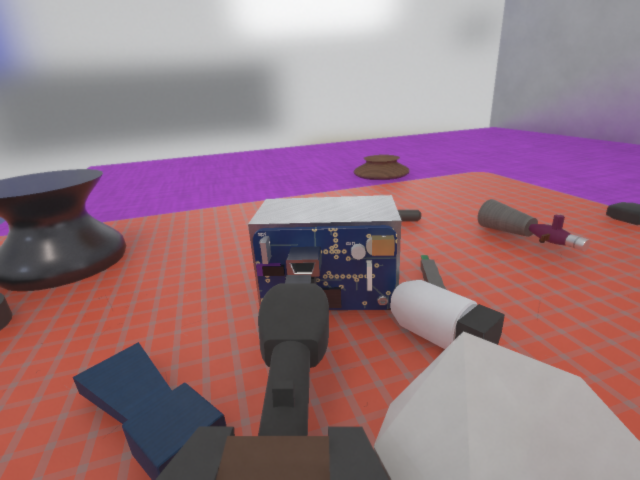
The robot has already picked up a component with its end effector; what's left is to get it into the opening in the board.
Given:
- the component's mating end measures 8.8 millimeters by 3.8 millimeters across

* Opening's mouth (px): [302, 268]
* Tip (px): [298, 279]
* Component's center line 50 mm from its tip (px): [288, 382]
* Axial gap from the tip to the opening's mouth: 11.8 mm
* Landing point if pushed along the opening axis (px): [302, 264]
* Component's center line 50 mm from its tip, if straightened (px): [272, 383]
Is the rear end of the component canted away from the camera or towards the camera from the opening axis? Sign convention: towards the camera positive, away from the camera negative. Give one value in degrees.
1.2
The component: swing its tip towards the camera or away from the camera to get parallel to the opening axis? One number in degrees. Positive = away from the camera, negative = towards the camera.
-1.2
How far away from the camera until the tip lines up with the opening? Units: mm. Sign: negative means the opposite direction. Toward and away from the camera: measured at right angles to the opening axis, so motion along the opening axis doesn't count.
1.7
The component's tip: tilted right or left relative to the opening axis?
Left
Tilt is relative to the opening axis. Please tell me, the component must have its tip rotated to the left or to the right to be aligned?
To the right.
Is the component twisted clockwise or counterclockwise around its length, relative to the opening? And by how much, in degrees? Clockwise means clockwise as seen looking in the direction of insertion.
Clockwise, 3.1 deg
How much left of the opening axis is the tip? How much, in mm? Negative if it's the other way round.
0.4
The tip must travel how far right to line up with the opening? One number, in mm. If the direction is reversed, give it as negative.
0.4
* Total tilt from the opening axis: 4.3 deg
